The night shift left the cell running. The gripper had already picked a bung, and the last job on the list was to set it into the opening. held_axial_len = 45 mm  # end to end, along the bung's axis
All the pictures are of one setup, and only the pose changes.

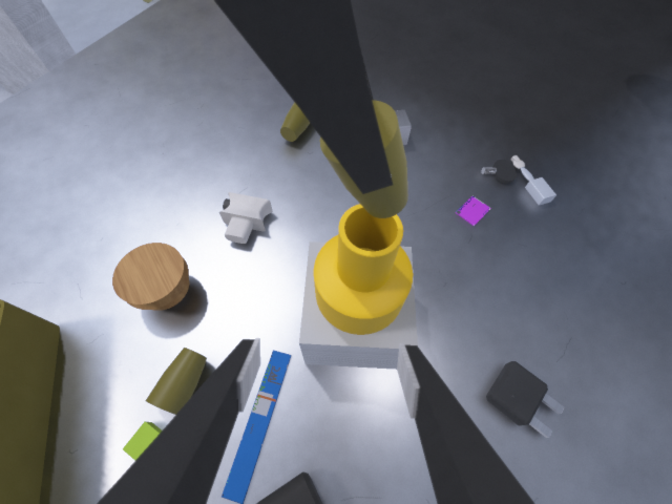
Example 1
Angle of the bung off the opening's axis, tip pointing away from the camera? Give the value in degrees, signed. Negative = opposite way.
+8

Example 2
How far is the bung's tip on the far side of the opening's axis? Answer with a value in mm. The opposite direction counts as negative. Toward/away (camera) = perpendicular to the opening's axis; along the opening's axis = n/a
+1.5

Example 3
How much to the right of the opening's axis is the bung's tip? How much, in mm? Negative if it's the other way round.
+4.3

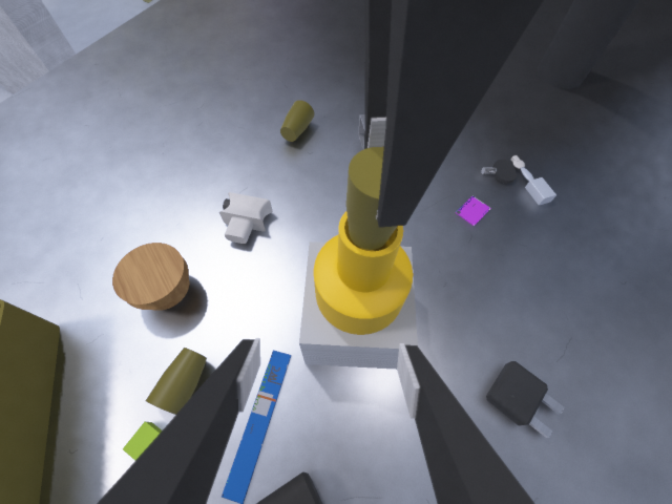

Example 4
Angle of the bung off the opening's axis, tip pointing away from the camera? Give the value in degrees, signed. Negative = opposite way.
-1

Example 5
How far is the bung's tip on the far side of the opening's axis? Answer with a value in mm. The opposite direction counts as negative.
-3.4

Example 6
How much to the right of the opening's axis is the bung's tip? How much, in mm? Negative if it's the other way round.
-0.7

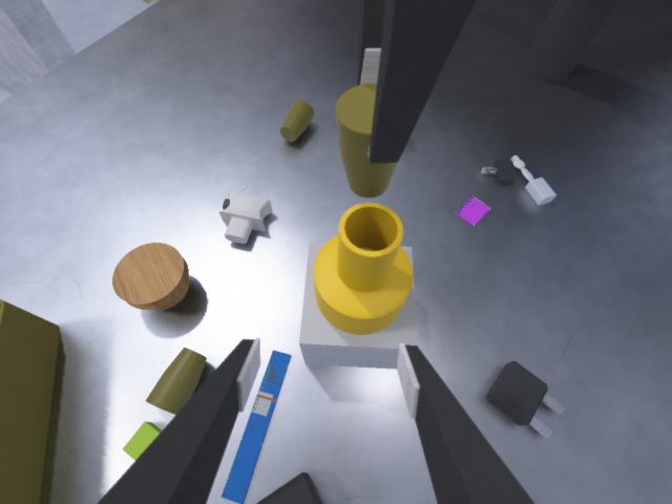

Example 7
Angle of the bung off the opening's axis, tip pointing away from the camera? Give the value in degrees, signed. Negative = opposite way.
+2

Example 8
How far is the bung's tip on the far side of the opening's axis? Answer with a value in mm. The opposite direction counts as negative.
+16.5

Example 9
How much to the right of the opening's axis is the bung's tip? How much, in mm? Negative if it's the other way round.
-5.0
